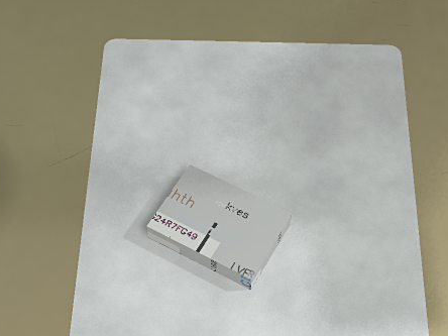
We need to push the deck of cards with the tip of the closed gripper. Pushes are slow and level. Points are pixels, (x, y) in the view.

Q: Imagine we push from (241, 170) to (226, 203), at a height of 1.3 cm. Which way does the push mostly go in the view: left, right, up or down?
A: down

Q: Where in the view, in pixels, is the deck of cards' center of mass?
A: (219, 225)

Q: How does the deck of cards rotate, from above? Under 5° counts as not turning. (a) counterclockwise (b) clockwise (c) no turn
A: c
